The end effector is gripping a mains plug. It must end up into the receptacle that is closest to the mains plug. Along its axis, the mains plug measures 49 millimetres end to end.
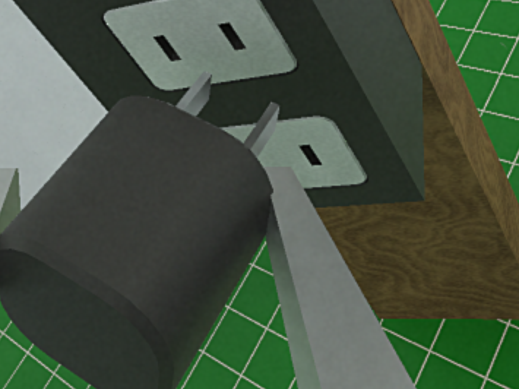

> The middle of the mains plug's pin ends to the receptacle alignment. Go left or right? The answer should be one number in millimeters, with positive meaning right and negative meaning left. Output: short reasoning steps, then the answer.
Tip at [240, 99], receptacle at [199, 42]
Gap along the axis ≈ 6.3 mm
Pushed straight in, it lands at [245, 70]
Its miss has a component of 50.4 px right
Scale that way ≈ 5.77 px/mm
Offset = 50.4 / 5.77 = 8.7 mm
So: -8.7
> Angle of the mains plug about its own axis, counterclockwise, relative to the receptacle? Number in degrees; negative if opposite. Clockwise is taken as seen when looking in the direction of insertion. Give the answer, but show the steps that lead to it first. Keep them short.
Across its tip, its midline runs from [203, 82] to [278, 116]
Matched to the receptacle, that would run from [206, 97] to [276, 101]
So it's rolled about 28° clockwise
So: -28
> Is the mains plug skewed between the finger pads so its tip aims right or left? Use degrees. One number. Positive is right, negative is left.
32
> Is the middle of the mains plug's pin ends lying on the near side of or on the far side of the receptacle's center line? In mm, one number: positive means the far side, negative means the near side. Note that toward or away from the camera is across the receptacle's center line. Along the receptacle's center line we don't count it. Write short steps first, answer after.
Tip at [240, 99], receptacle at [199, 42]
Gap along the axis ≈ 6.3 mm
Pushed straight in, it lands at [245, 70]
Its miss has a component of 17.8 px to the far side
Scale that way ≈ 3.55 px/mm
Offset = 17.8 / 3.55 = 5.0 mm
So: 5.0
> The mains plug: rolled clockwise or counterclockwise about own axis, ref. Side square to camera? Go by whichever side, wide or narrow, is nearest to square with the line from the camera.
Counterclockwise
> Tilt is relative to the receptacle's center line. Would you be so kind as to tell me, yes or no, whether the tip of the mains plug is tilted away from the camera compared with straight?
Yes
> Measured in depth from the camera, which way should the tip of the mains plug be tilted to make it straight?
Toward the camera
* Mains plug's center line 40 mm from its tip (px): [109, 279]
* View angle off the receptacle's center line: 51°
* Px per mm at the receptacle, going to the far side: 3.6
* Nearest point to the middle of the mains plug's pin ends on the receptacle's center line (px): [192, 71]
